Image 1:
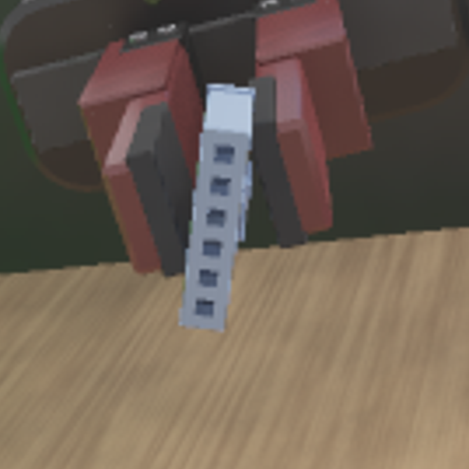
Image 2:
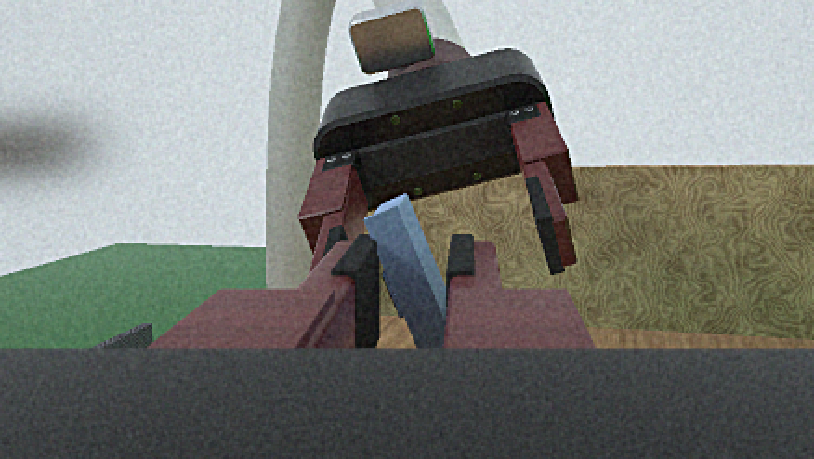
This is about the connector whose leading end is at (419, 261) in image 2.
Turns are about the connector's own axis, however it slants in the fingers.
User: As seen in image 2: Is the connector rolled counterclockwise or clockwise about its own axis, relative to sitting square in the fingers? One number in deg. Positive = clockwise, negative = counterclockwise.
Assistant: -23
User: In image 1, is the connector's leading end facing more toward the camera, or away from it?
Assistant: Toward
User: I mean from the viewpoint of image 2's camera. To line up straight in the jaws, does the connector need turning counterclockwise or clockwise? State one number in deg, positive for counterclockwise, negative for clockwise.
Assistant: -23
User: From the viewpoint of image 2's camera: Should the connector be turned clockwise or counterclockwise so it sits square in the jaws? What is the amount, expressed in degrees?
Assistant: Clockwise, 23°
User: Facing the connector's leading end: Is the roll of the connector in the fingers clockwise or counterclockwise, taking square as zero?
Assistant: Clockwise
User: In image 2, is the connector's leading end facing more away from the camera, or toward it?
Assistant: Away
